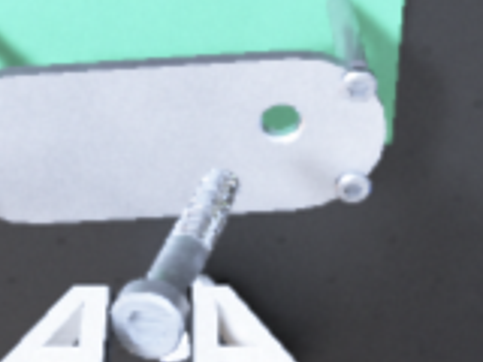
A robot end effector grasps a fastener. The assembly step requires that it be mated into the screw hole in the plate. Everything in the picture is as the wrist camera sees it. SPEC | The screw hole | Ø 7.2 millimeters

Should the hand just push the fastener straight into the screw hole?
Not yet. Swing the fastener's back end 13° to the right and 16° away from the viewer, pivoting on its tip. Shift the fastener 11 mm to the right and 8 mm away from the viewer. Then push it straight in.
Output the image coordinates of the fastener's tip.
x=221, y=185
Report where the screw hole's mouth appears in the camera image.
x=281, y=123
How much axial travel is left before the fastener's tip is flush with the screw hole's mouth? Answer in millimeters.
25 mm
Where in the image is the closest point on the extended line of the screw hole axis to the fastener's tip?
x=292, y=217
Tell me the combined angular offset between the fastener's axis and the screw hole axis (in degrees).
21
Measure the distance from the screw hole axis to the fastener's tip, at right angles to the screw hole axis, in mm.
13
